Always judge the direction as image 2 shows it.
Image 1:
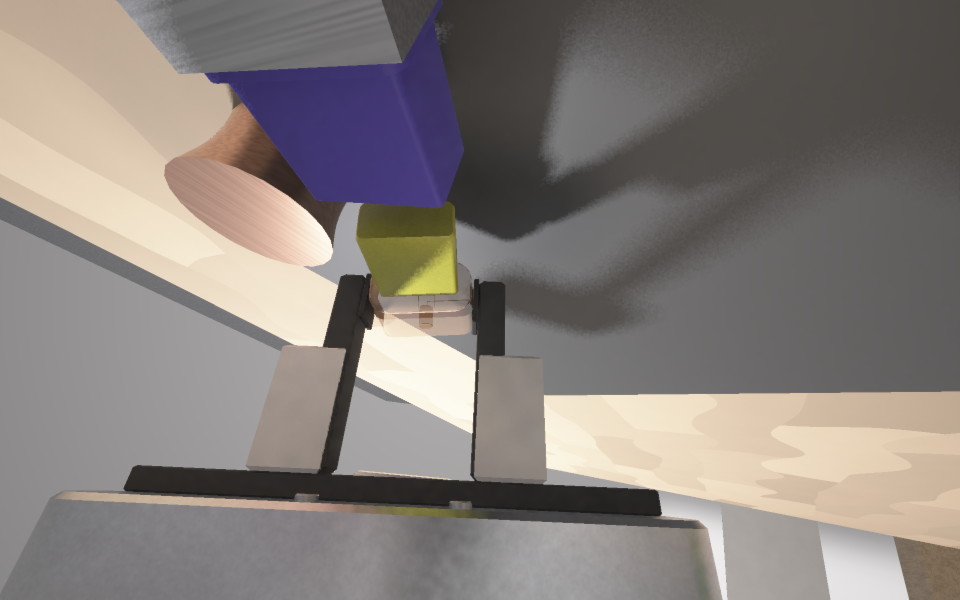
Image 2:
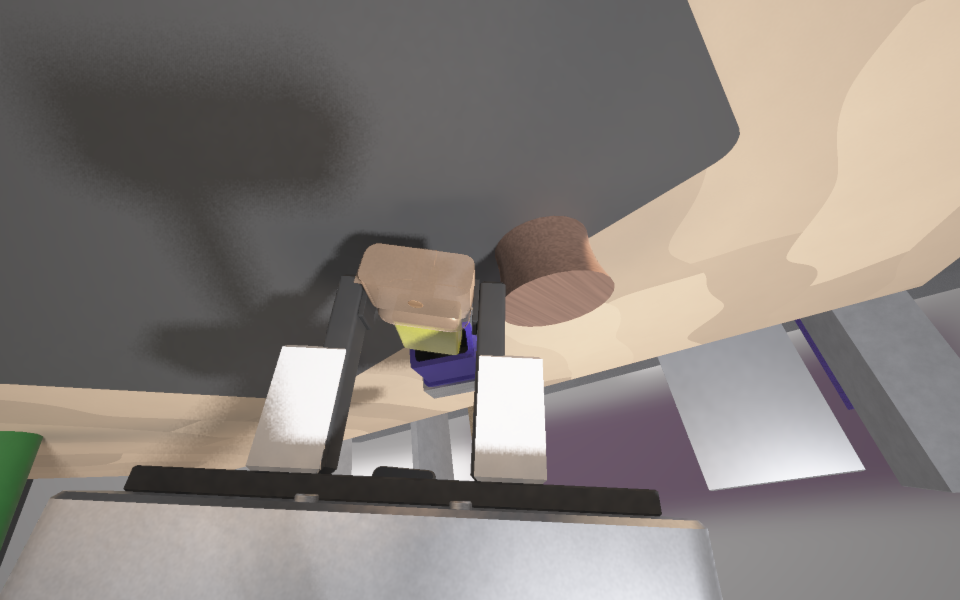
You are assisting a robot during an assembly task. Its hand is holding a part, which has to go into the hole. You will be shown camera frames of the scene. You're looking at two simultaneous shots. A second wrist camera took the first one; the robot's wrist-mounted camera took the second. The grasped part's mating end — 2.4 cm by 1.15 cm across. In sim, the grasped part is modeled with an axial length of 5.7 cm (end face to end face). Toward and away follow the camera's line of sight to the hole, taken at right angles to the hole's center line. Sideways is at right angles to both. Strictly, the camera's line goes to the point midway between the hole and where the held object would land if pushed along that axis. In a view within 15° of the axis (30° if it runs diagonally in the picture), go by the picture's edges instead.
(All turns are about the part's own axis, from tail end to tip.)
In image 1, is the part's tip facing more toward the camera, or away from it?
Toward

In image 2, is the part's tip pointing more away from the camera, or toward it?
Away

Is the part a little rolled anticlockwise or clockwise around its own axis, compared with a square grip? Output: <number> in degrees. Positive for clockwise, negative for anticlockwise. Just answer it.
6
